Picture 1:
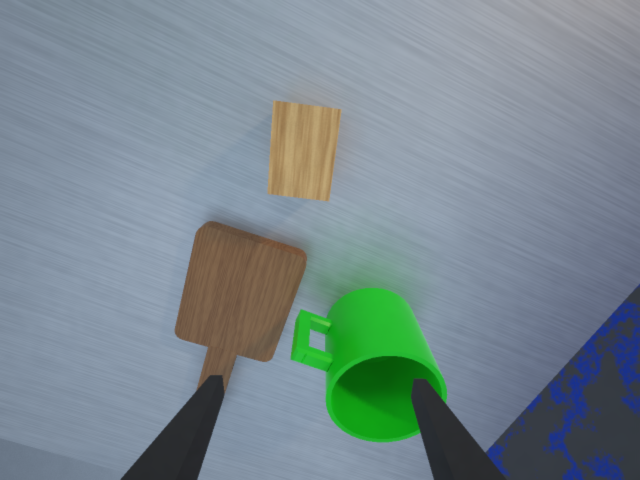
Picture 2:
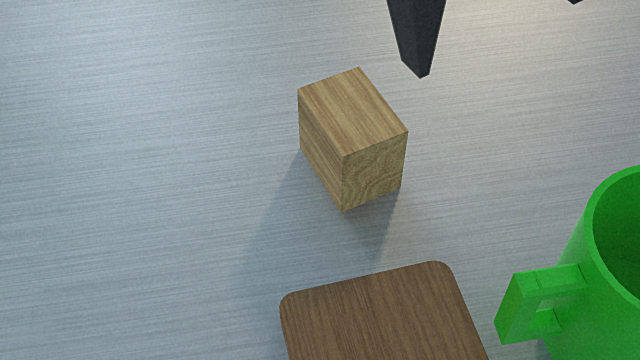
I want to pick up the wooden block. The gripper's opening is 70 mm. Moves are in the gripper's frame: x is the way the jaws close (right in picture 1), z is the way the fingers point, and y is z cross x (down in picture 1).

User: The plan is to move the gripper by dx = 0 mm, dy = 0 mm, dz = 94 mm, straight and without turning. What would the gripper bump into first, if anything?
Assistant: Nothing

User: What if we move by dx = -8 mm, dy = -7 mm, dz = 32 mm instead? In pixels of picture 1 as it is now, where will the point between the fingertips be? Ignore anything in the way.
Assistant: (301, 317)

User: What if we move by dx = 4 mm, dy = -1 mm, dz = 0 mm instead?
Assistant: (327, 384)

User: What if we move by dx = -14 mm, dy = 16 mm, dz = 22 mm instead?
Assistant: (286, 374)
